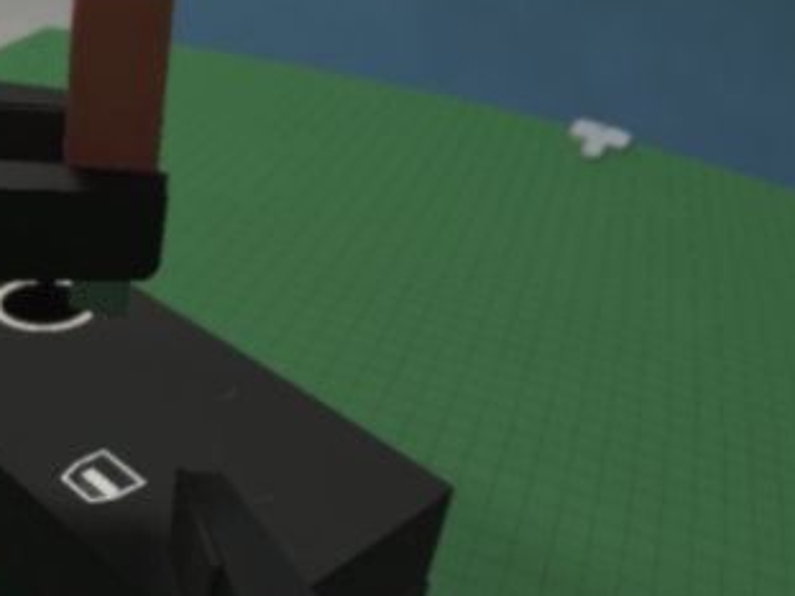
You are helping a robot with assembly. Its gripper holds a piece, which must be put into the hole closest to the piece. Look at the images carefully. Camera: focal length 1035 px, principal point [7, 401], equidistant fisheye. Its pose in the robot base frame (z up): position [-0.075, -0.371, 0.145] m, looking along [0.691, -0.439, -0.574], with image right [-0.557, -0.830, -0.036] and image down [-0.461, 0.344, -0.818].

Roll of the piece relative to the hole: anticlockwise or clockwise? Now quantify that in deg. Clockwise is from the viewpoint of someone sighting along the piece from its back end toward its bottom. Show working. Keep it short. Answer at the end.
Across its bottom, its midline runs from [69, 295] to [126, 299]
Matched to the hole, that would run from [75, 306] to [119, 289]
So it's rolled about 39° clockwise
=> 39° clockwise

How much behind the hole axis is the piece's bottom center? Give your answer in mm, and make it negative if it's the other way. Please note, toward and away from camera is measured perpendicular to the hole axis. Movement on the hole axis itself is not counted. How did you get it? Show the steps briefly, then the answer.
Bottom at [97, 297], hole at [100, 478]
Gap along the axis ≈ 30.7 mm
Pushed straight in, it lands at [94, 481]
Its miss has a component of 3.6 px toward the viewer
Scale that way ≈ 4.34 px/mm
Offset = 3.6 / 4.34 = 0.8 mm
=> -0.8

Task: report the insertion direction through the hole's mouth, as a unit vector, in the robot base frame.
[0.00, 0.00, -1.00]

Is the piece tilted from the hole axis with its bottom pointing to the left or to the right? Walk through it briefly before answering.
Bottom at [97, 297]
30 mm back along its center line: [115, 82]
If it were straight, that would be at [98, 73]
The difference has a component of 16.7 px to the right
At about 8.7 px/mm, that's 16.7 / 8.7 = 1.9 mm
Its back end leans asin(1.9 / 30) = 4° that way, so its bottom points to the left
=> Left

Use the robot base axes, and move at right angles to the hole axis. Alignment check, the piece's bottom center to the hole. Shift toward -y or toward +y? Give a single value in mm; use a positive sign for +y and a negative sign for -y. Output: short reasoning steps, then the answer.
Move to the right ≈ 0.8 mm, along [-0.62, -0.78, 0.00]
Move away from the viewer ≈ 0.8 mm, along [0.78, -0.62, 0.00]
y: 0.8 × -0.78 + 0.8 × -0.62 = -1.1 mm
=> -1.1

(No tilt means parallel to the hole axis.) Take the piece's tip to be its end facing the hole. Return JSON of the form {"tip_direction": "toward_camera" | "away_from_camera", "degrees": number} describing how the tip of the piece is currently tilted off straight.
{"tip_direction": "away_from_camera", "degrees": 5}

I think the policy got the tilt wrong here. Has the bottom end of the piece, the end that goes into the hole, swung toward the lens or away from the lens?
away

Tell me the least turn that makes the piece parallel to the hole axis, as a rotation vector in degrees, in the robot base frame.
[1, 7, 0]

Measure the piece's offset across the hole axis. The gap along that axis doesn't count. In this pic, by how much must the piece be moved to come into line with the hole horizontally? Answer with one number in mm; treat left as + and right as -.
-0.8 mm

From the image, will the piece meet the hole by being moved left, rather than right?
No

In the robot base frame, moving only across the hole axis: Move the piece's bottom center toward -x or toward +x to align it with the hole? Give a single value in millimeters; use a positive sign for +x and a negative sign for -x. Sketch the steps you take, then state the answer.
Move to the right ≈ 0.8 mm, along [-0.62, -0.78, 0.00]
Move away from the viewer ≈ 0.8 mm, along [0.78, -0.62, 0.00]
x: 0.8 × -0.62 + 0.8 × 0.78 = 0.1 mm
=> 0.1
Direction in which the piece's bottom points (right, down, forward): [-0.02, 0.76, 0.65]
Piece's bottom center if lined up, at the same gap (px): [103, 294]
